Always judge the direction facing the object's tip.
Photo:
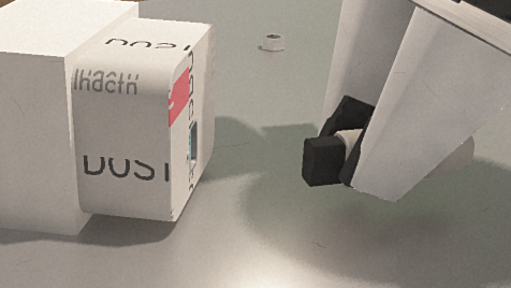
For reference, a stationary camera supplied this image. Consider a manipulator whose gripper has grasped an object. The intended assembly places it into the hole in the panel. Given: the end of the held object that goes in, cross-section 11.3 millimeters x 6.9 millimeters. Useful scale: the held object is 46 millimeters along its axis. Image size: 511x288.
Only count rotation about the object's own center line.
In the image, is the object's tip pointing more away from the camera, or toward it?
Toward
